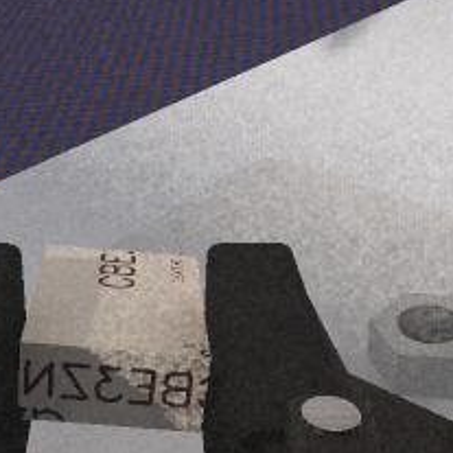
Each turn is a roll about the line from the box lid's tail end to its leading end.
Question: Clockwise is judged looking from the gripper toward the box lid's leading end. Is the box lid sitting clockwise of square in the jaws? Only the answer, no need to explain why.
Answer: Yes

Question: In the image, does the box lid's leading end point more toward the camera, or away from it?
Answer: Away
